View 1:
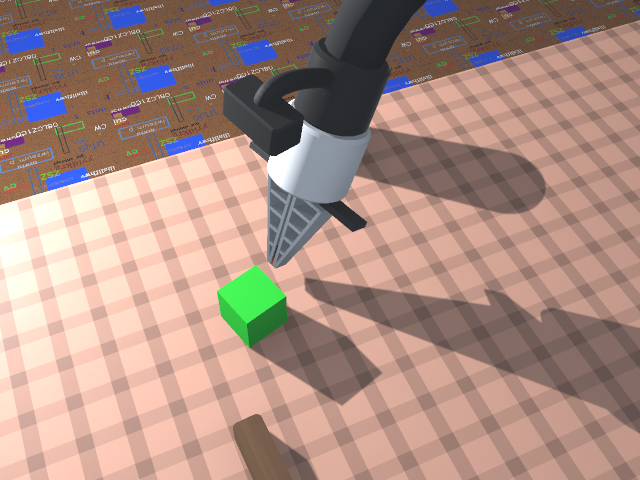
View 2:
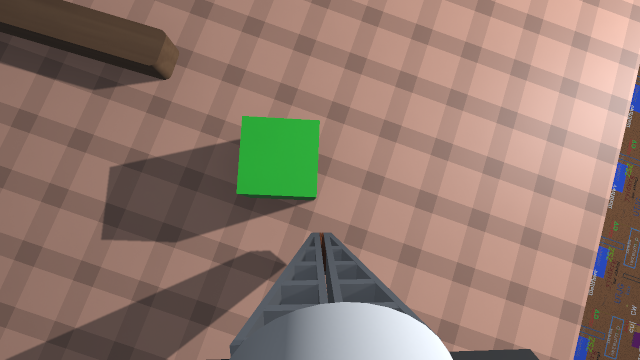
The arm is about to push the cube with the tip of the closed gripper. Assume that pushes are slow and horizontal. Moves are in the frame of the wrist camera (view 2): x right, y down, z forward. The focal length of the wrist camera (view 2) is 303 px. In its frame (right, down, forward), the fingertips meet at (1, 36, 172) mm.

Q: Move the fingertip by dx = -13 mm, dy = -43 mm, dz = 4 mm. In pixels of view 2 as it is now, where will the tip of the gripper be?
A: (299, 166)

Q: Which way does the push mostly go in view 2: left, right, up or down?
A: up

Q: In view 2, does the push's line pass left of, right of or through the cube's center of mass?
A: Right of it

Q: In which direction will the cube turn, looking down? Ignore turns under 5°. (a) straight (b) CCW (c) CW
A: b

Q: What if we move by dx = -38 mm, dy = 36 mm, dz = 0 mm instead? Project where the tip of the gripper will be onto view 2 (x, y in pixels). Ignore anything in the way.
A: (254, 306)

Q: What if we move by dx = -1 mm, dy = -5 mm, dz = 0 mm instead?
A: (319, 233)

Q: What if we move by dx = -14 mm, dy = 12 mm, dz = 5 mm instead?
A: (296, 260)
